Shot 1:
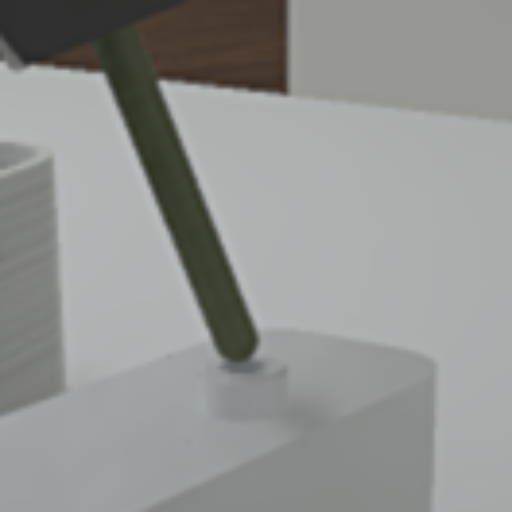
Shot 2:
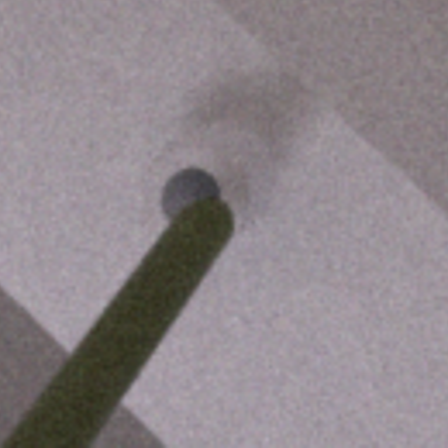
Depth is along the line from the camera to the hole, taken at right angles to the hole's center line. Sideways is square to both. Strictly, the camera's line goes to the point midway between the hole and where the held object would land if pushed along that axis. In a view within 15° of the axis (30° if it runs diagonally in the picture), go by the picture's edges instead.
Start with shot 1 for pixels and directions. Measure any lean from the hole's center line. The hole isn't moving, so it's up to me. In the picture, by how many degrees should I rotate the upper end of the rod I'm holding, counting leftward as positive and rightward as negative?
-20°
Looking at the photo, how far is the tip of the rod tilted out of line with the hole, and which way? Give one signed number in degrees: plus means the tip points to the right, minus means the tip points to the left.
20°
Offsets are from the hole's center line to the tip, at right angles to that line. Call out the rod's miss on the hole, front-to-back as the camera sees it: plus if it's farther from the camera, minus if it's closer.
-3 mm
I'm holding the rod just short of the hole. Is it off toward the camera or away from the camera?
It's off toward the camera.
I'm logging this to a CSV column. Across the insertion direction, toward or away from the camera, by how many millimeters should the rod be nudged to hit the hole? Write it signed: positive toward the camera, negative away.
-3
